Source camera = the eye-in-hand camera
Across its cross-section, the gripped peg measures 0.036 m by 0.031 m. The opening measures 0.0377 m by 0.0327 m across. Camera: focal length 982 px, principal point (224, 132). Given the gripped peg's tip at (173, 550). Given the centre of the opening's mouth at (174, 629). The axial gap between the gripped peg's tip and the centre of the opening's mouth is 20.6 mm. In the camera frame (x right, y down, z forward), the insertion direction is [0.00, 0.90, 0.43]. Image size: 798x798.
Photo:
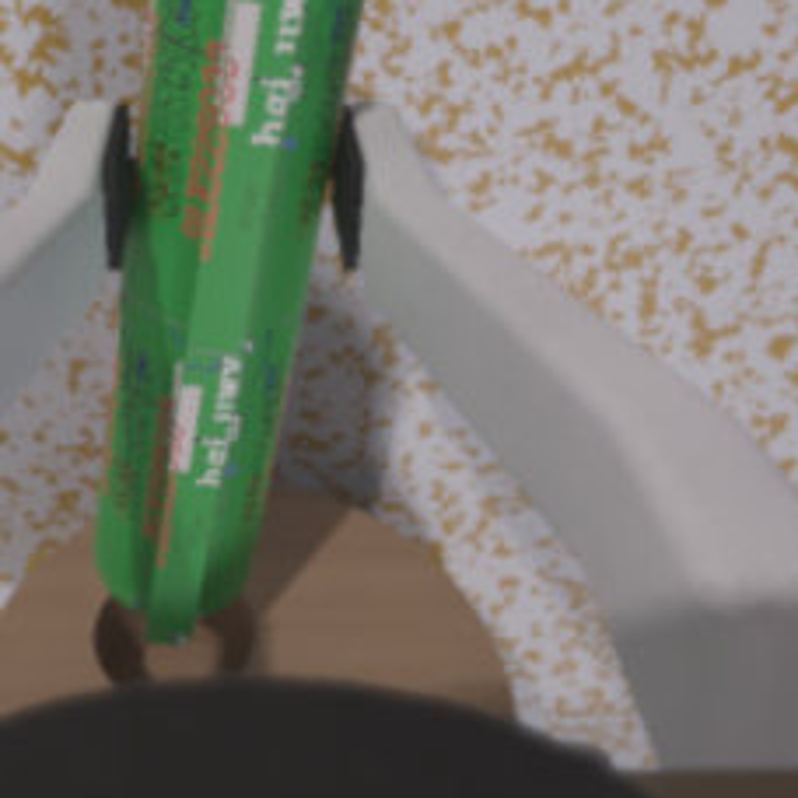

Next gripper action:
Swing the gripped peg's tail end 8° left, pivoting on its tip. Move the gripped peg 1.5 mm toward the camera. Then slide it straight in.
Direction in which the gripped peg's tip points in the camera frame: [-0.13, 0.90, 0.42]
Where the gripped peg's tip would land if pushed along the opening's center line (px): (175, 623)
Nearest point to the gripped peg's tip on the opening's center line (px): (172, 556)
